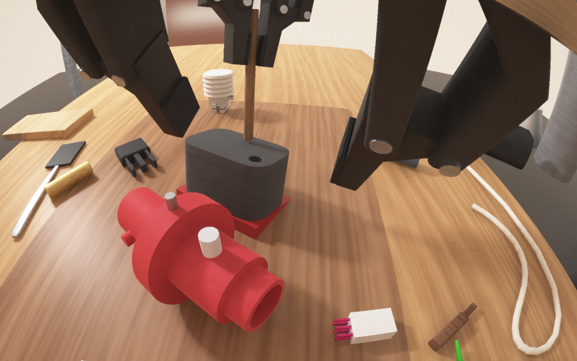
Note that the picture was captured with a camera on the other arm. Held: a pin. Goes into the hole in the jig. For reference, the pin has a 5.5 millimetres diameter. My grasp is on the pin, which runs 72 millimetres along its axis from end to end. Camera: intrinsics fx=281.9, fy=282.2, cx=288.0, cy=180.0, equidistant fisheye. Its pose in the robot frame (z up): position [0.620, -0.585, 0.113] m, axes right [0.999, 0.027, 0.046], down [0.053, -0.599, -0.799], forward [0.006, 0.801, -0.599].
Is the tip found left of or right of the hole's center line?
left
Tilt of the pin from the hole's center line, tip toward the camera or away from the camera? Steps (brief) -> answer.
If it were straight, the pin would be seen about 70° from end-on
It's seen about 67° from end-on
Its rear end leans 70 - 67 = 3° toward the camera, so its tip points away from the camera
Answer: away
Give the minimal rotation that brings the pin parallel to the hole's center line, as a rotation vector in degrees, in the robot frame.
[-4, 3, 0]
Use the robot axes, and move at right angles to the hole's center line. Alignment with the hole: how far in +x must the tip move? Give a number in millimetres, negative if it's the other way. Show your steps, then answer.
Move right ≈ 4.9 mm, along [0.99, 0.09, -0.10]
Move away from the camera ≈ -23.4 mm, along [-0.10, 0.98, -0.16]
x: 4.9 × 0.99 + -23.4 × -0.1 = 7.2 mm
Answer: 7.2
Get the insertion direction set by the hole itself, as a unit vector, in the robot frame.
[-0.09, -0.17, -0.98]
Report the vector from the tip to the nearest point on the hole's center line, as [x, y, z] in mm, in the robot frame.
[7.4, -22.6, 3.2]
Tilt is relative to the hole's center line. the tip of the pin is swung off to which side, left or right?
right
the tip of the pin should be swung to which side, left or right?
left
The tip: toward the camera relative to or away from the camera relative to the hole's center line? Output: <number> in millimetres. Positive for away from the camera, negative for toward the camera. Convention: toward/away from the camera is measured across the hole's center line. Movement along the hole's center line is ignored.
23.4
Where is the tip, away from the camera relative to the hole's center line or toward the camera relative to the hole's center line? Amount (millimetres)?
away, 23.4 mm
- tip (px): x=248, y=139
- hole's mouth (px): x=255, y=158
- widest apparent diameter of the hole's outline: 14 px
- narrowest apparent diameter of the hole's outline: 6 px
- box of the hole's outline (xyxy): [248, 155, 263, 161]
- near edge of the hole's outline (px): x=255, y=161
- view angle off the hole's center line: 67 degrees
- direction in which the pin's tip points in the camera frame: [-0.08, 0.85, 0.52]
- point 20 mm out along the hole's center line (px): x=259, y=120
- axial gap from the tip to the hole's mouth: 1.8 mm
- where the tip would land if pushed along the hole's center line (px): x=248, y=141
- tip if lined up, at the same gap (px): x=256, y=155
